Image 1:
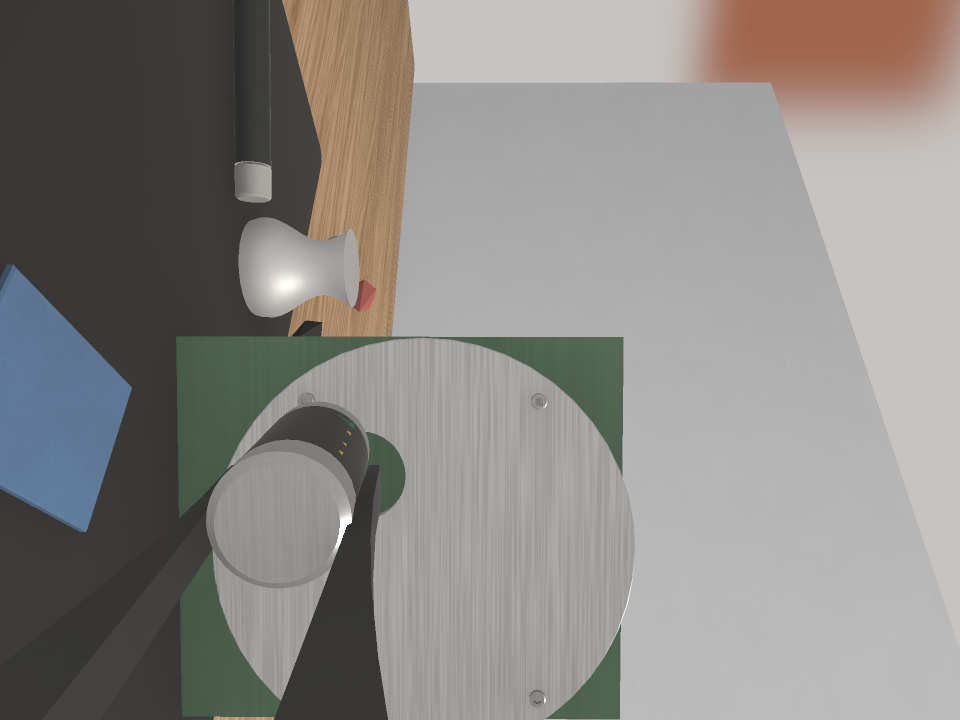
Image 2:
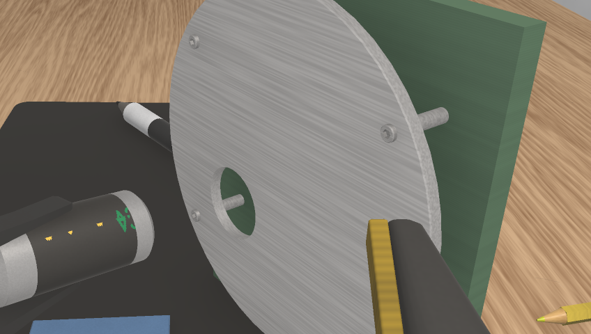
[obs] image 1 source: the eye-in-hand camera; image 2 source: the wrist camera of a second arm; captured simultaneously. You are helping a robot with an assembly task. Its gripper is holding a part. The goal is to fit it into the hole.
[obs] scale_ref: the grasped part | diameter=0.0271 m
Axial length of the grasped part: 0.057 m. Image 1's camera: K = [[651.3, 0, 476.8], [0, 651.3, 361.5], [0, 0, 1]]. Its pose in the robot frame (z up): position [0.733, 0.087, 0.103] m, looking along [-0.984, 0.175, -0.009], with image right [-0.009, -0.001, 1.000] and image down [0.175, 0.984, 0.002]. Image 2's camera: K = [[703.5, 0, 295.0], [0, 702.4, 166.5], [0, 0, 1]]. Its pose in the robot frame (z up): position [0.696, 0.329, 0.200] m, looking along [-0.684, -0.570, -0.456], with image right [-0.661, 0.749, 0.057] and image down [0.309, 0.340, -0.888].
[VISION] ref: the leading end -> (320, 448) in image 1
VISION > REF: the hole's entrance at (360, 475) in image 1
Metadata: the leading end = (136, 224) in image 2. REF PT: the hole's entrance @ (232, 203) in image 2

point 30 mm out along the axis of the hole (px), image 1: (340, 498)
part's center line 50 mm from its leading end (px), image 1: (285, 511)
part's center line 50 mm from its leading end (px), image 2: (5, 262)
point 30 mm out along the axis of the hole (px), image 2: (164, 227)
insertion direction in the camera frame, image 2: [0.76, -0.26, 0.60]
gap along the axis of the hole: 33.6 mm
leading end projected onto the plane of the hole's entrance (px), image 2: (210, 198)
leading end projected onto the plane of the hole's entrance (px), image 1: (345, 431)

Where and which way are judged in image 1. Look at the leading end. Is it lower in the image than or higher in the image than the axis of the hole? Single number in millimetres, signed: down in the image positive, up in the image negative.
-14.6
